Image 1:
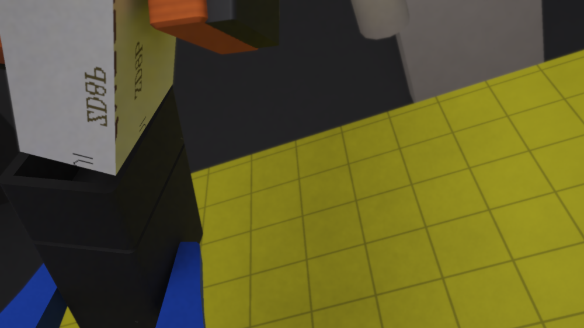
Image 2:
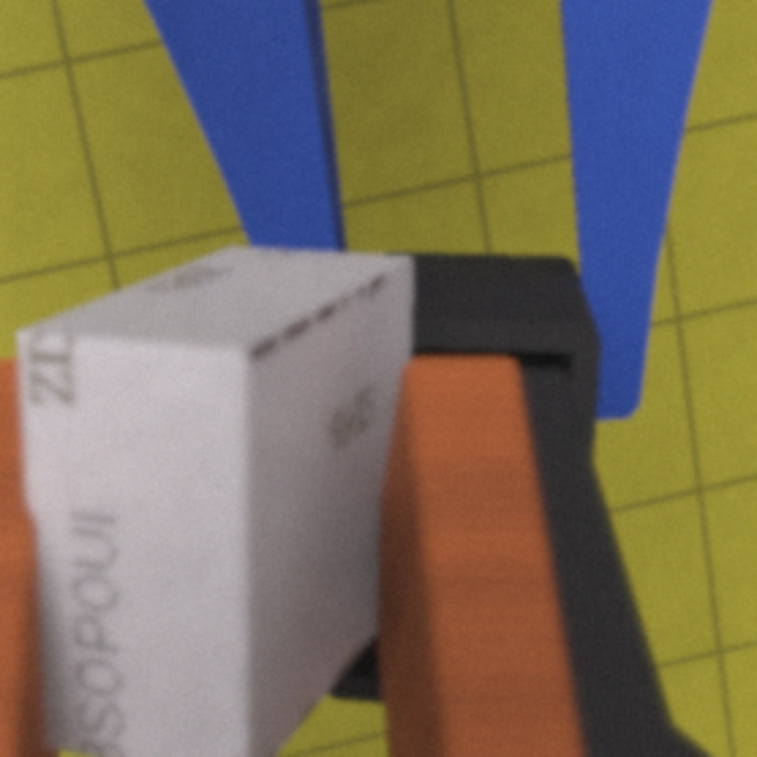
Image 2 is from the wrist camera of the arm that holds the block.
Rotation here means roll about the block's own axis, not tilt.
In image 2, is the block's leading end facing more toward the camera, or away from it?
away

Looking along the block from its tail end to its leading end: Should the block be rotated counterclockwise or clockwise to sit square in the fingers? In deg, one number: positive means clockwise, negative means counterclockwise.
1
